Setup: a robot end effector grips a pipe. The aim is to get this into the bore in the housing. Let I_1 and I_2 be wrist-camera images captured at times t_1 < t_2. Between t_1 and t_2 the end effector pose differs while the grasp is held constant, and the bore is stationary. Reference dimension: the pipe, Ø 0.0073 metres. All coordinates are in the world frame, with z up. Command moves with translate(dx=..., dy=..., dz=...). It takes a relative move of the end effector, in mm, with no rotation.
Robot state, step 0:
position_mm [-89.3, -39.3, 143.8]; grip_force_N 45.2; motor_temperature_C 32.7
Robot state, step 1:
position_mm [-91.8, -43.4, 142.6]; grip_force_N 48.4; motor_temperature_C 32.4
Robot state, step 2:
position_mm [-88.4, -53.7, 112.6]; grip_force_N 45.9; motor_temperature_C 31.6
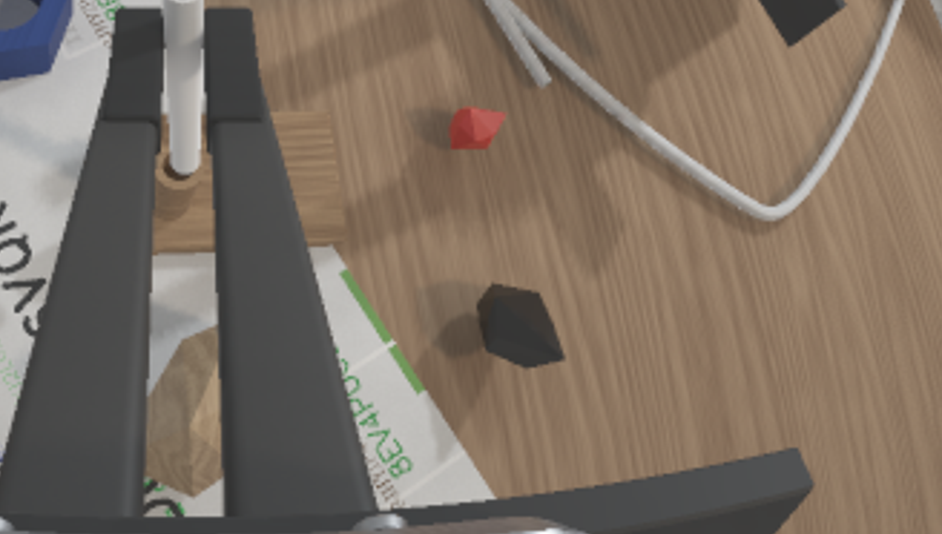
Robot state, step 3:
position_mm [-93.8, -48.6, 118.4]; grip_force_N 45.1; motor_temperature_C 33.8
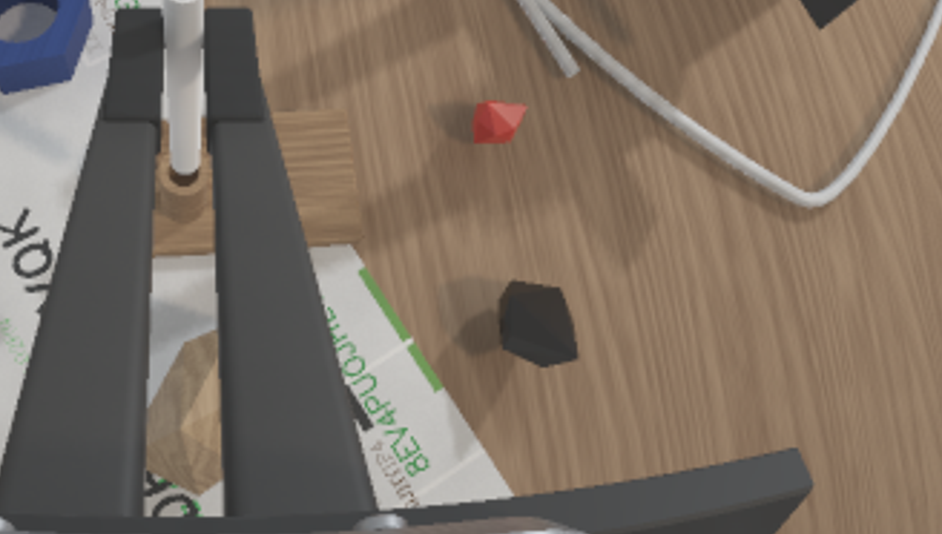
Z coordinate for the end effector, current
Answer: 118.4 mm
